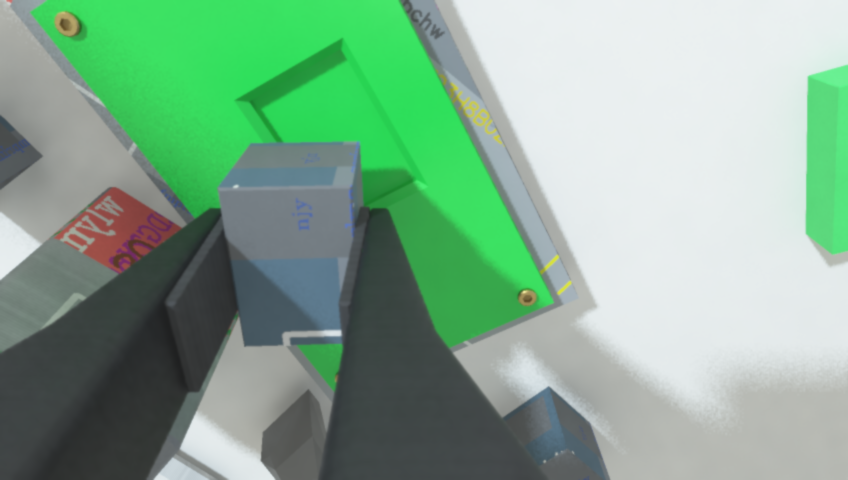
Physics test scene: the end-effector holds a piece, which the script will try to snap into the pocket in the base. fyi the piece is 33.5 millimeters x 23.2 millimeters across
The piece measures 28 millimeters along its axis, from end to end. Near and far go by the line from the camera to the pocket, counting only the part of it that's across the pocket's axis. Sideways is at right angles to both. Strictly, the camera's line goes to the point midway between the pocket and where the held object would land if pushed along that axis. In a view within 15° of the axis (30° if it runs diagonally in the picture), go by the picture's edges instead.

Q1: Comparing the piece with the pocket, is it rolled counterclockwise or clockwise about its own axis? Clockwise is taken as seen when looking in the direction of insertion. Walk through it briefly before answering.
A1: Across its leading end, its midline runs from [262, 214] to [362, 212]
Matched to the pocket, that would run from [271, 235] to [354, 191]
So it's rolled about 28° clockwise
So: Clockwise
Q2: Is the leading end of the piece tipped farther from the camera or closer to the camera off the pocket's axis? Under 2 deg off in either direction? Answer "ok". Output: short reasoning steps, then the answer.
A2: If it were straight, the piece would be seen about 27° from end-on
It's seen about 24° from end-on
Its rear end leans 27 - 24 = 3° closer to the camera, so its leading end points farther from the camera
So: Farther
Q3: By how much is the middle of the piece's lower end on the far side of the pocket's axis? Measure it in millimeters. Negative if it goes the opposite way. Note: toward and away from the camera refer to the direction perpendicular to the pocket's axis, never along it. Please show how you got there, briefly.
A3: Leading end at [312, 213], pocket at [335, 145]
Gap along the axis ≈ 7.9 mm
Pushed straight in, it lands at [317, 199]
Its miss has a component of 56.8 px farther from the camera
Scale that way ≈ 3.95 px/mm
Offset = 56.8 / 3.95 = 14.4 mm
So: +14.4
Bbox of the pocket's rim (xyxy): [246, 50, 417, 226]
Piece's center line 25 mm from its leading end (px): [296, 265]
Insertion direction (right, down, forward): [-0.02, -0.47, 0.88]
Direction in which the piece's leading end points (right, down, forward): [-0.05, -0.44, 0.90]
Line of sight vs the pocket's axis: 20 deg
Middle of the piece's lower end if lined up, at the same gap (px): [330, 157]
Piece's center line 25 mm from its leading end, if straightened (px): [293, 269]
